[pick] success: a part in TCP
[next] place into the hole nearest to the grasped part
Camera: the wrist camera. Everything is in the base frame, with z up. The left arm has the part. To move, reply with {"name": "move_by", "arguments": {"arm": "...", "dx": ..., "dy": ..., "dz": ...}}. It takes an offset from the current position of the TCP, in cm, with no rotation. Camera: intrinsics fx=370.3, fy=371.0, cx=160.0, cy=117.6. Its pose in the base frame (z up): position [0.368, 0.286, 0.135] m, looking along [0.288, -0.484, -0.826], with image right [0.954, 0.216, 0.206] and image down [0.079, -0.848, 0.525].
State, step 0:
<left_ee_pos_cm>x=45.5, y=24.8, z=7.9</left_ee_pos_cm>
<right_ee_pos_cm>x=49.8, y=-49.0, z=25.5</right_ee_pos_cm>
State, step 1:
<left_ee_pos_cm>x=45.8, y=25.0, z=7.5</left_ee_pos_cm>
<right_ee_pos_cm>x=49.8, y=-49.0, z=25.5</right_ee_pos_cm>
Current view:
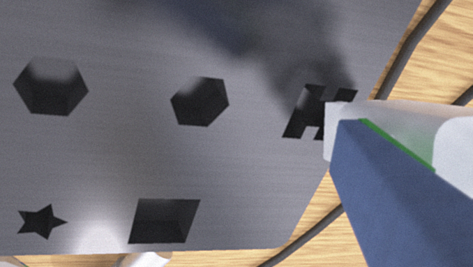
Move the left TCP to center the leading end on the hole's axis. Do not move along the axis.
{"name": "move_by", "arguments": {"arm": "left", "dx": -0.6, "dy": 0.0, "dz": 0.0}}
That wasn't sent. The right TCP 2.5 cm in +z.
{"name": "move_by", "arguments": {"arm": "right", "dx": 0.0, "dy": 0.0, "dz": 2.5}}
